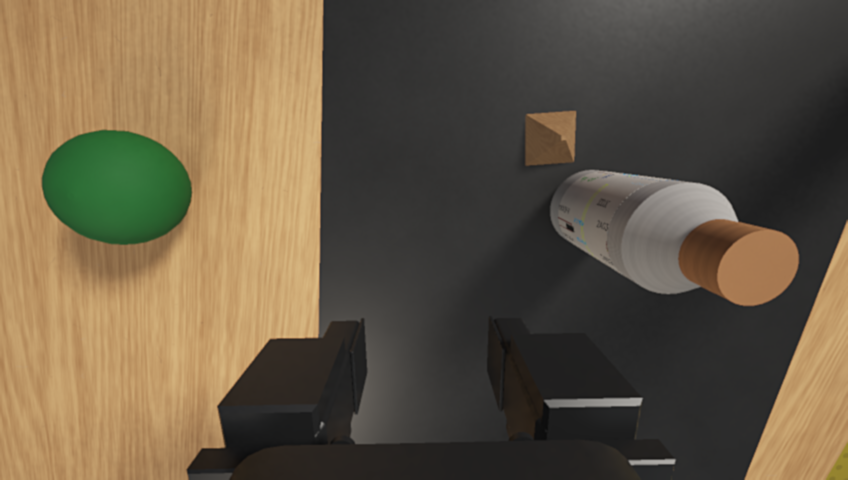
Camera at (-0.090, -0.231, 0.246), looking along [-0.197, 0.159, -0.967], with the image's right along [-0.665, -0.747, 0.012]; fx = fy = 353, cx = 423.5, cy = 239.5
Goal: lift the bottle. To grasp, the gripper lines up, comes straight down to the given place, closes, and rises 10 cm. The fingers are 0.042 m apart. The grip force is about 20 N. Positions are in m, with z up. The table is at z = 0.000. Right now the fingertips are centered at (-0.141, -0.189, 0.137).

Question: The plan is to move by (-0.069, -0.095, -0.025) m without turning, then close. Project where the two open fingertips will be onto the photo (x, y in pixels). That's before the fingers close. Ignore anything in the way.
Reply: (658, 285) and (760, 283)

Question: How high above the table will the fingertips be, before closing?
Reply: 0.112 m

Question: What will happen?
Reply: It's held firmly, and lifts cleanly.

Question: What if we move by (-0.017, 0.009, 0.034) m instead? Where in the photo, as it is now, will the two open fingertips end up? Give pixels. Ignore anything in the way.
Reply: (368, 474) and (525, 471)

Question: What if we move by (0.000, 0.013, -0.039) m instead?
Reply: (358, 316) and (450, 315)

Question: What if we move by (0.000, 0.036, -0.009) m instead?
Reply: (301, 389) and (410, 387)

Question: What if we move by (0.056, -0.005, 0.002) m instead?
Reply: (250, 217) and (387, 215)

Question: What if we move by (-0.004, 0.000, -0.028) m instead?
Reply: (381, 314) and (480, 313)

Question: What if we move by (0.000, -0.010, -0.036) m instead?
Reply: (394, 288) and (490, 286)
